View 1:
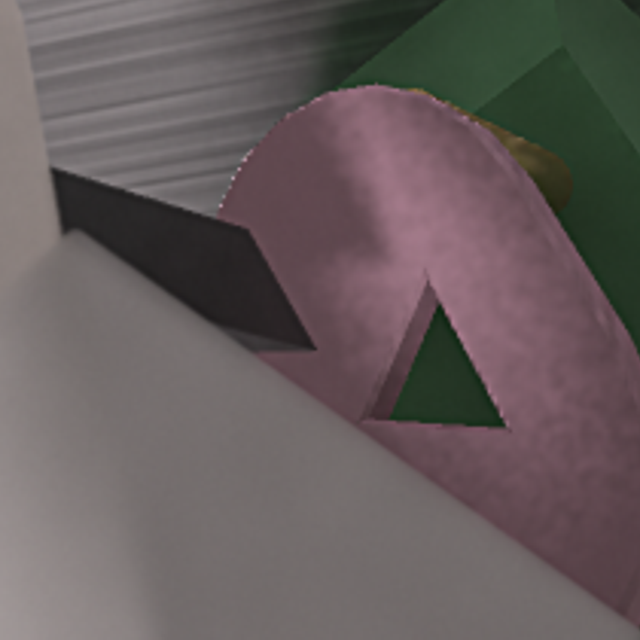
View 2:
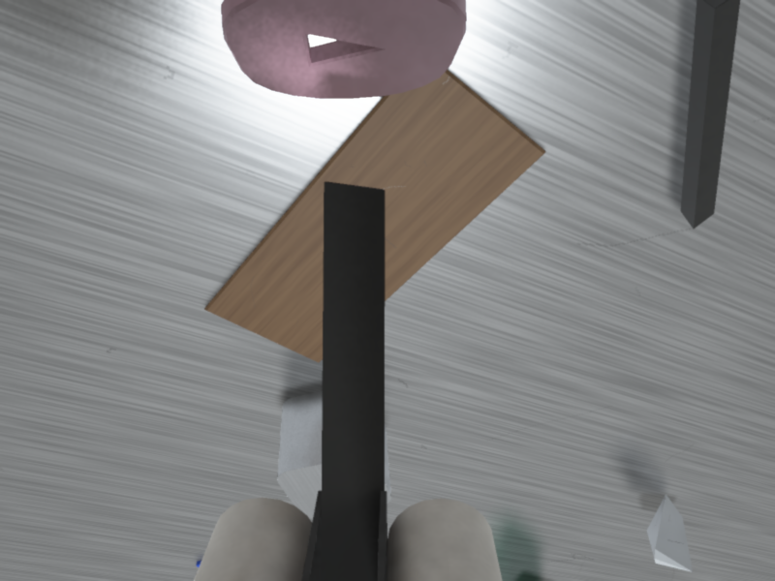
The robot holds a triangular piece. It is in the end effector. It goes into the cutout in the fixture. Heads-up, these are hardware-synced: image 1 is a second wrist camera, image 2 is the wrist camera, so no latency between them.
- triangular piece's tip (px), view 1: [256, 310]
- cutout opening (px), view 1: [430, 373]
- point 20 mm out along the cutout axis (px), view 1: [240, 309]
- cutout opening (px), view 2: [332, 50]
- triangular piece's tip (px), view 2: [346, 189]
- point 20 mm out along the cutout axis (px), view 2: [340, 215]
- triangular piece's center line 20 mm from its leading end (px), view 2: [345, 350]
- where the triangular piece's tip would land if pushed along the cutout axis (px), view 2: [340, 54]
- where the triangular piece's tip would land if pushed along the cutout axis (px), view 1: [410, 363]

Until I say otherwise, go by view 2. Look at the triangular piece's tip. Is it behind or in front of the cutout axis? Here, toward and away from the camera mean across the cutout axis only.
behind

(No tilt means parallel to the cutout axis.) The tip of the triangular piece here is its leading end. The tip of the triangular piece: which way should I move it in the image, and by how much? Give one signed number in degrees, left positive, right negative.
2.9°

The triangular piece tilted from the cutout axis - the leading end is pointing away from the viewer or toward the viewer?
away

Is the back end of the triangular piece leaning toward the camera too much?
Yes
